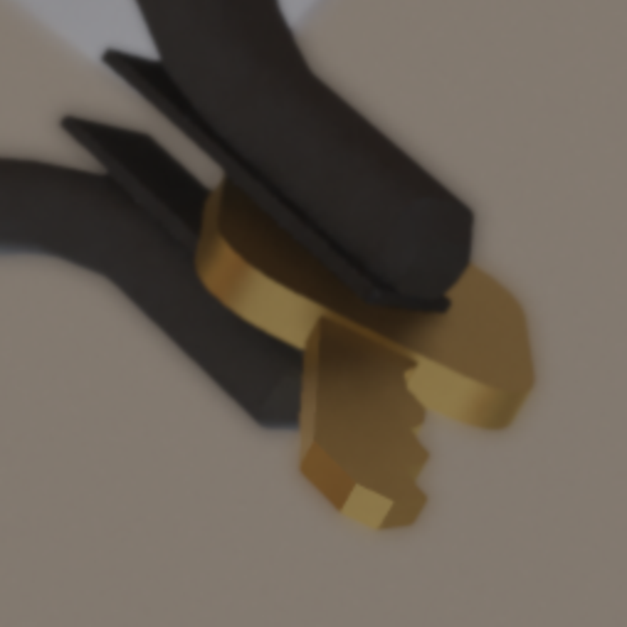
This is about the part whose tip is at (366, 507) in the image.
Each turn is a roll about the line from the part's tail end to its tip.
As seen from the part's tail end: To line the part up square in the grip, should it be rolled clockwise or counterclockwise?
counterclockwise
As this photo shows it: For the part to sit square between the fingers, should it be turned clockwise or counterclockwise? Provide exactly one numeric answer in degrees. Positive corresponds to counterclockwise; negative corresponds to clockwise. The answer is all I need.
-6
